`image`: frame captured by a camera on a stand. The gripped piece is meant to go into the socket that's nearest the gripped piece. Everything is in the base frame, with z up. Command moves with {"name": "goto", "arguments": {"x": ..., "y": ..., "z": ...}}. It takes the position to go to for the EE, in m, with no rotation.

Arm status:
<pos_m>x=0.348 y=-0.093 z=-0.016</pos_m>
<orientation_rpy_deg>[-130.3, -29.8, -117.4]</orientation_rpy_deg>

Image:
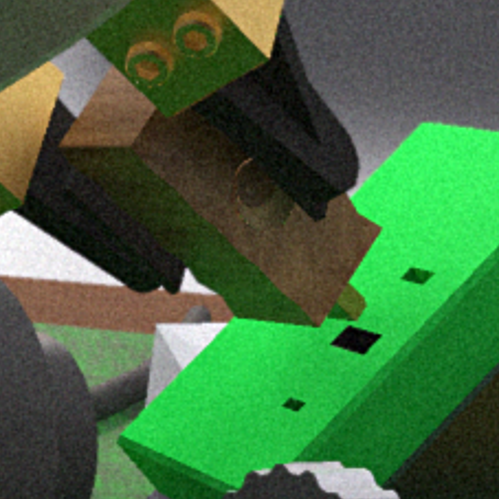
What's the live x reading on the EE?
0.348 m
